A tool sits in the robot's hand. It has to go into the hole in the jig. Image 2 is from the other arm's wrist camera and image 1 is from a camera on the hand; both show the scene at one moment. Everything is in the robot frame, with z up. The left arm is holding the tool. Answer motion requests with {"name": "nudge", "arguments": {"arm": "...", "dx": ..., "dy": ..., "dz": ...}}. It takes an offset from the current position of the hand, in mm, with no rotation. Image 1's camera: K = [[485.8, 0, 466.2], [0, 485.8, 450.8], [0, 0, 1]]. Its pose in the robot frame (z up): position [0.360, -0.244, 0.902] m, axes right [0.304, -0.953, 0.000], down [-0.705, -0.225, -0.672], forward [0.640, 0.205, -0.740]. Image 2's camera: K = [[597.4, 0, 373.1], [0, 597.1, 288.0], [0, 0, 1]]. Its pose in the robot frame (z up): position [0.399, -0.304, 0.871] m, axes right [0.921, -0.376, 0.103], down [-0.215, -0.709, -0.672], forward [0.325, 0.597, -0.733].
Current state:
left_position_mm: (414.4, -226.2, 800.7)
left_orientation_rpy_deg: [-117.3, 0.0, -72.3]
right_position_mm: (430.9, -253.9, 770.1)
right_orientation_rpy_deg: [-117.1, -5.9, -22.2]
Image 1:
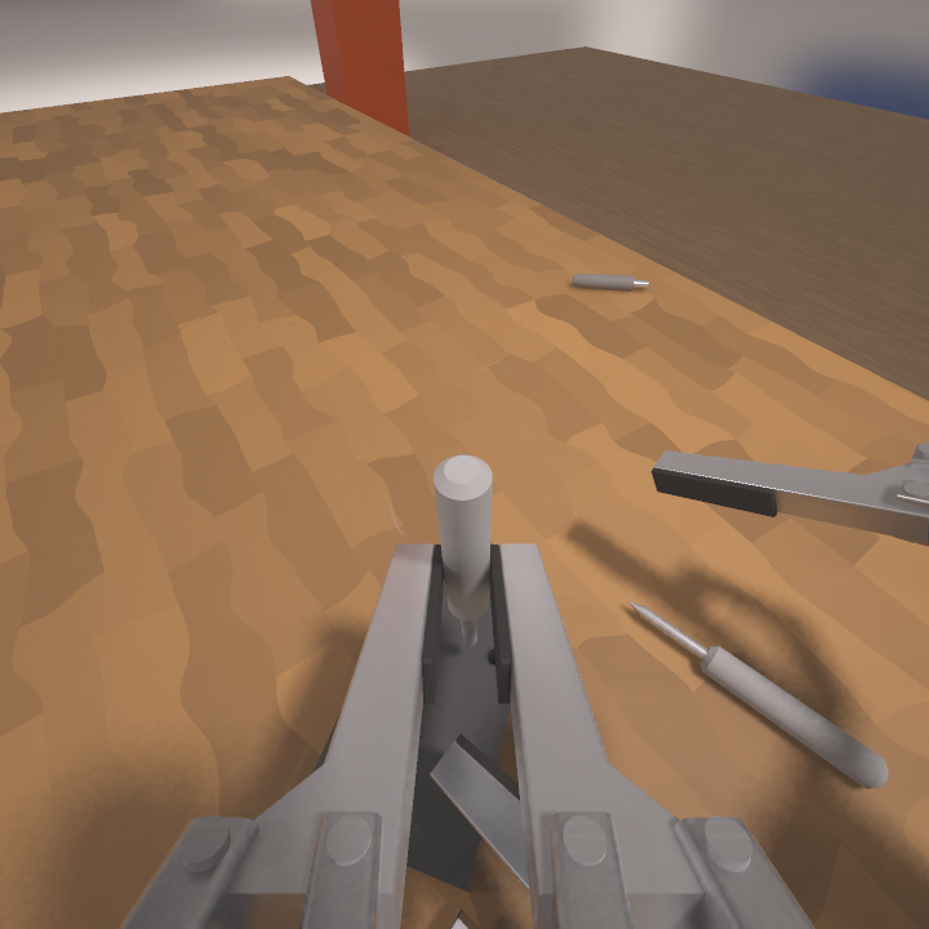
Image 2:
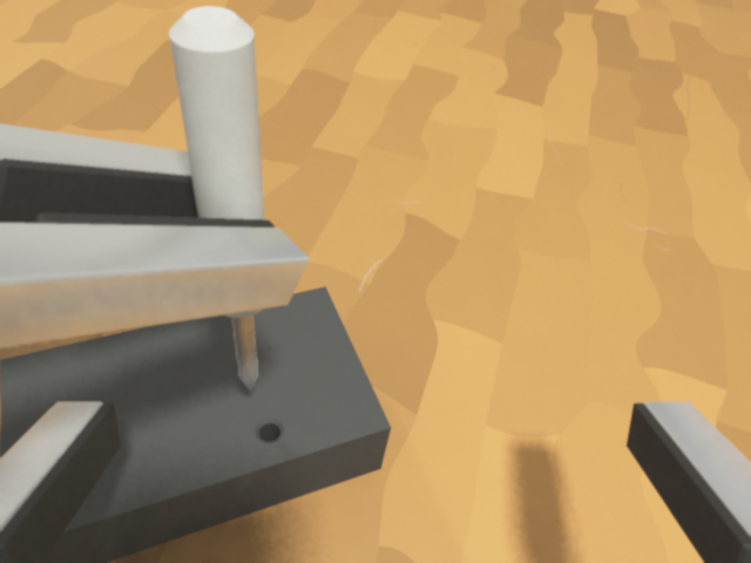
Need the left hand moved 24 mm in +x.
{"name": "nudge", "arguments": {"arm": "left", "dx": 24.0, "dy": 0.0, "dz": 0.0}}
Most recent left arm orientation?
[-117.3, 0.0, -72.3]
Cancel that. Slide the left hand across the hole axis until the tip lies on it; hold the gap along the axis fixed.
{"name": "nudge", "arguments": {"arm": "left", "dx": 2.2, "dy": -7.5, "dz": 0.0}}
